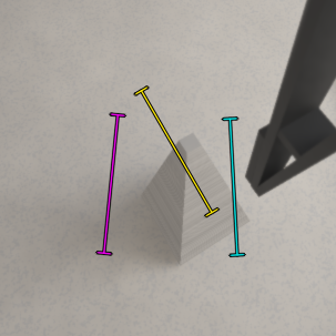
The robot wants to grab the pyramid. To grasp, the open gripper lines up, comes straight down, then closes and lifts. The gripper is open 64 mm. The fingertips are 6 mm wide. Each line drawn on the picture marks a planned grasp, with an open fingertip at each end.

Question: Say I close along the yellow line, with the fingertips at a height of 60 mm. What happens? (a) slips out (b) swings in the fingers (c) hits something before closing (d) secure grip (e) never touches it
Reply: d
